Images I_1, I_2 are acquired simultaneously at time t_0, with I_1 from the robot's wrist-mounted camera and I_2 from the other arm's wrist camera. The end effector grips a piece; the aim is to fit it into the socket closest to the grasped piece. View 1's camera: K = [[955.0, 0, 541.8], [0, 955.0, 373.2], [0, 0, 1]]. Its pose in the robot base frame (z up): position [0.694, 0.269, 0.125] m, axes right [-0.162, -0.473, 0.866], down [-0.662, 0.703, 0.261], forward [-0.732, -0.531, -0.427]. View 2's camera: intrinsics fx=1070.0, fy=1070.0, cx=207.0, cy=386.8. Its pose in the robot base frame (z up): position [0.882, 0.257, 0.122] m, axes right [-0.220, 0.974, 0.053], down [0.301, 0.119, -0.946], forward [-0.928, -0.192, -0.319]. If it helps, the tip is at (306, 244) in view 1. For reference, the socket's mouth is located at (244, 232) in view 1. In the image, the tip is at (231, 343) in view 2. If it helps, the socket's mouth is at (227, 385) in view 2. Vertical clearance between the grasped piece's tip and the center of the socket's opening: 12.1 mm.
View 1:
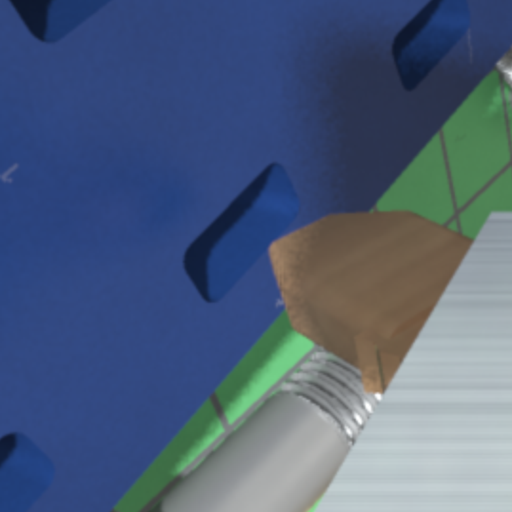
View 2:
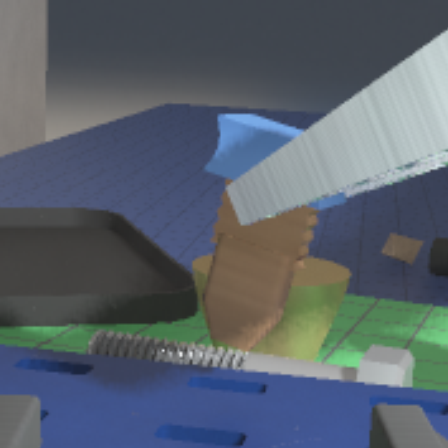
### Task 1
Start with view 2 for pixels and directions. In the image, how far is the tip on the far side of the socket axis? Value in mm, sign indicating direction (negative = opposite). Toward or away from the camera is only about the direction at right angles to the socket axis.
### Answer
-1.9
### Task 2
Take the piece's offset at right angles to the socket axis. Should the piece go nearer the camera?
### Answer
No
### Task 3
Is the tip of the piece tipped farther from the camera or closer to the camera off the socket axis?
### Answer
Farther
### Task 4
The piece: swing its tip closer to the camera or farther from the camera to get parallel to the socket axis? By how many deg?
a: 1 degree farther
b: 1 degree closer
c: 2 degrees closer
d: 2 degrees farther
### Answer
c
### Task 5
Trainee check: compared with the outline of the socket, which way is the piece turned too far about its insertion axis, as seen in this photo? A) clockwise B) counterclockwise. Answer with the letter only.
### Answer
A
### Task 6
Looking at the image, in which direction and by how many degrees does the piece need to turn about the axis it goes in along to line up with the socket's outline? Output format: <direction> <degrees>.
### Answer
counterclockwise 14
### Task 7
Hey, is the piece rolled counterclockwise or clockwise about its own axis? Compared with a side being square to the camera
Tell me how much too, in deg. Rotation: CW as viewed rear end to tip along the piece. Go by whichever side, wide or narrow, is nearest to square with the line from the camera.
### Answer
19 degrees clockwise
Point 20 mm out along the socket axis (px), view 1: (364, 264)
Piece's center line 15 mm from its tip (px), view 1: (386, 286)
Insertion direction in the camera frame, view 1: [-0.87, -0.26, 0.43]
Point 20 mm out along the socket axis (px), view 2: (231, 311)
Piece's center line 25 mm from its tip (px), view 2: (257, 251)
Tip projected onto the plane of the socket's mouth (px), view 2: (229, 387)
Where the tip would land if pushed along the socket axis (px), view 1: (235, 225)
